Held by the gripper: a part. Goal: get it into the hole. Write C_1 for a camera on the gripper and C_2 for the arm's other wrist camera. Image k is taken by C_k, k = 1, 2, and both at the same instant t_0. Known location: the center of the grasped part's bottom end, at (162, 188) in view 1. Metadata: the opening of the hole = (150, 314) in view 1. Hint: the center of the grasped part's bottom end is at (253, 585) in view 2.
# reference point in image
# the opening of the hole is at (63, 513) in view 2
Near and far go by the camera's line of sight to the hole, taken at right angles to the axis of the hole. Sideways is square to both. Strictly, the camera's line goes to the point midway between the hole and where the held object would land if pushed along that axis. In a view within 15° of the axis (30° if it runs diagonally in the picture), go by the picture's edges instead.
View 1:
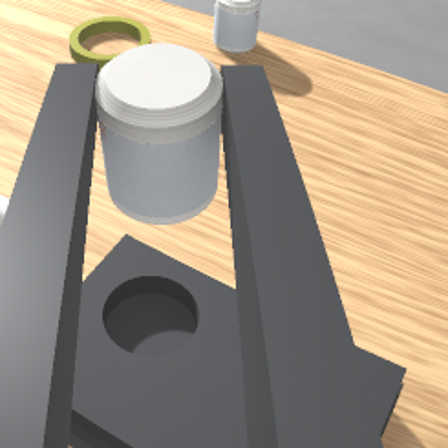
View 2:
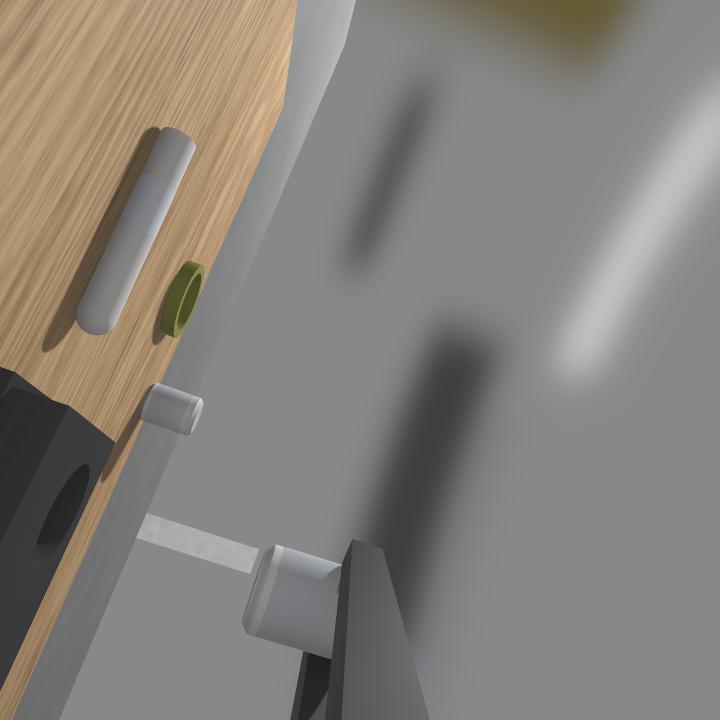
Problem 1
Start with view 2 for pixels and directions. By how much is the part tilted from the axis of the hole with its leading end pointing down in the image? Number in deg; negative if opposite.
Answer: 0
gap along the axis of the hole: 48.3 mm
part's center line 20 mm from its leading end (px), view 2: (330, 608)
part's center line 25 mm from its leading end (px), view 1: (158, 89)
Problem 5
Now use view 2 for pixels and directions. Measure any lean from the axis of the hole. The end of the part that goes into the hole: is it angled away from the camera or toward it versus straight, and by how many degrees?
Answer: Away from the camera, 4°
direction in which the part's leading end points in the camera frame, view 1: [0.04, 0.75, 0.66]
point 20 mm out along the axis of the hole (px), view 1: (151, 269)
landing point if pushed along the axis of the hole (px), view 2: (59, 524)
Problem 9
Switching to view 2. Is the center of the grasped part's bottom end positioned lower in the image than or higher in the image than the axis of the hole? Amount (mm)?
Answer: lower, 2.4 mm
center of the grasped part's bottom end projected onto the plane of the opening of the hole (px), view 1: (159, 317)
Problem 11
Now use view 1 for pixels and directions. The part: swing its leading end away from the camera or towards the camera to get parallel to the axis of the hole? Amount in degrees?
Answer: towards, 3 deg
